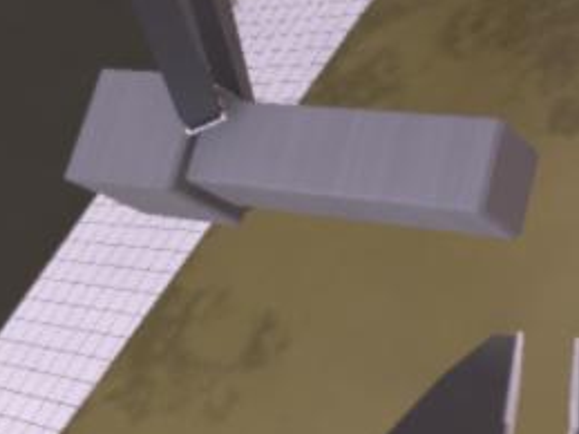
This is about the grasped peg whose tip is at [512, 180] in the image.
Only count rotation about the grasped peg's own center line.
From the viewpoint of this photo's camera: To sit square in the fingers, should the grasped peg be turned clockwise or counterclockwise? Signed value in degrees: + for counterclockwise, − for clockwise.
-15
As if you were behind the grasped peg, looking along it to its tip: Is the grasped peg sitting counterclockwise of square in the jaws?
No
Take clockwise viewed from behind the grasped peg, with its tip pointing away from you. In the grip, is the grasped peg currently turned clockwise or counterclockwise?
Clockwise
